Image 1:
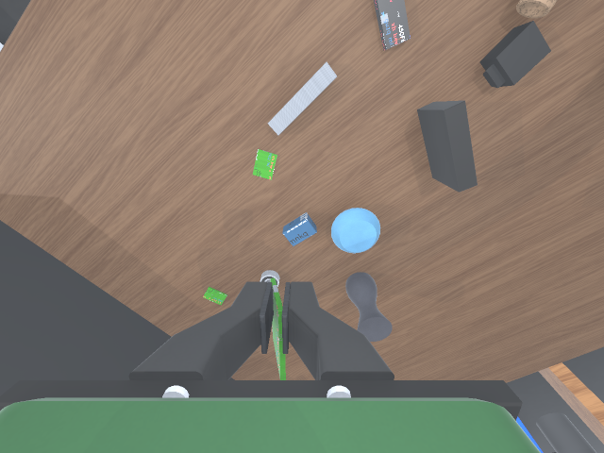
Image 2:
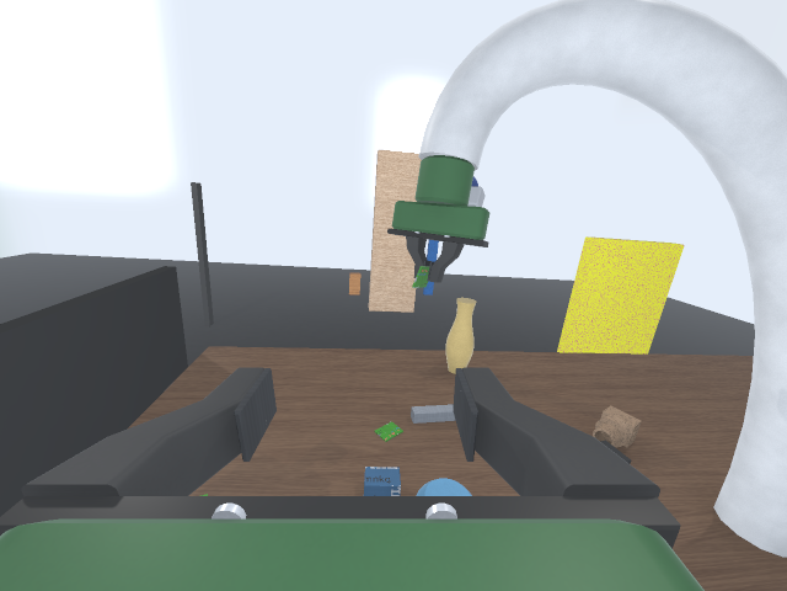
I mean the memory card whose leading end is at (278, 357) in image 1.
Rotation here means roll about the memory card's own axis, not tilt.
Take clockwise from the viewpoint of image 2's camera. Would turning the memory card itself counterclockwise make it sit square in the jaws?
yes
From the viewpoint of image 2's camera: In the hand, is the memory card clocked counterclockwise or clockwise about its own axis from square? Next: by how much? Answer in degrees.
clockwise, 14°
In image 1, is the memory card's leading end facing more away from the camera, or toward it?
away
